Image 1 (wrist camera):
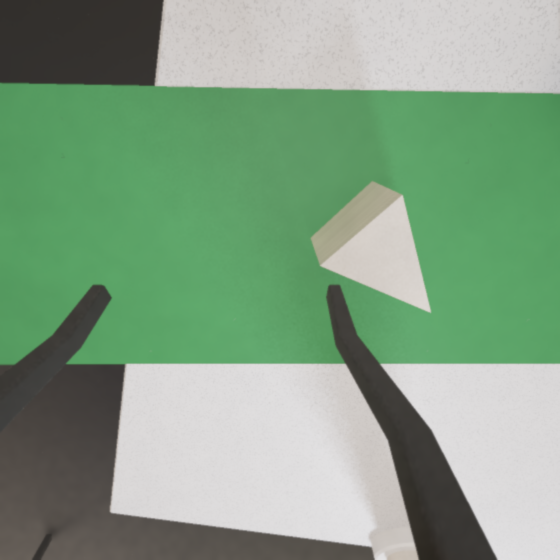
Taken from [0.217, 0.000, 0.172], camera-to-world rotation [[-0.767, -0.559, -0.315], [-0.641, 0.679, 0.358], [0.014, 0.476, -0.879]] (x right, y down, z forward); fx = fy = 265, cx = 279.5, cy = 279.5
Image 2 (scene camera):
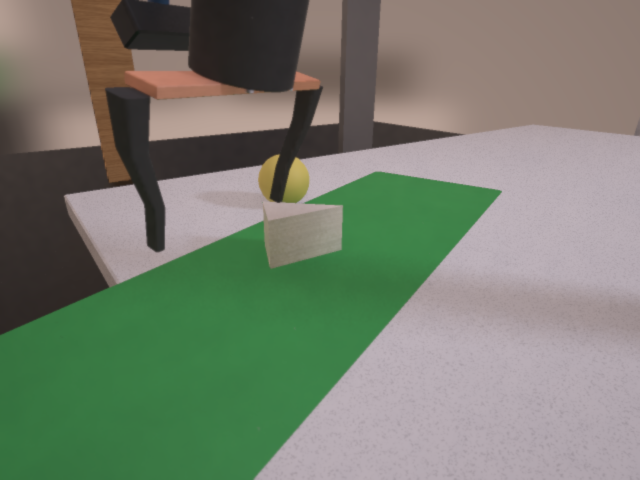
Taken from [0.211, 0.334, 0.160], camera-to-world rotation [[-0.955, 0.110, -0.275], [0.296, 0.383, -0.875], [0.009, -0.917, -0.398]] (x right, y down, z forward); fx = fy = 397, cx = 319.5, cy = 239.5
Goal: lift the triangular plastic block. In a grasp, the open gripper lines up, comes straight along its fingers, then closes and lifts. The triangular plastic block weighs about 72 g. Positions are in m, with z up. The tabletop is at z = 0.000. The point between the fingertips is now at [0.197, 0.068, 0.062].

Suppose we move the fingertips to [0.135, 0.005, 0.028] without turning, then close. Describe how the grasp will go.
It's held firmly, and lifts cleanly.

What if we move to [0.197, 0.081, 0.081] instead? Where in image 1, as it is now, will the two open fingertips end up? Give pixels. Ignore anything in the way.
[72, 333] and [314, 332]

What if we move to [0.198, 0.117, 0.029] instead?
[104, 314] and [265, 313]

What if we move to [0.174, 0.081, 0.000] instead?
[178, 276] and [322, 276]

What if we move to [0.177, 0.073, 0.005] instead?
[178, 268] and [328, 269]

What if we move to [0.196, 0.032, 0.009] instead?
[183, 208] and [355, 208]
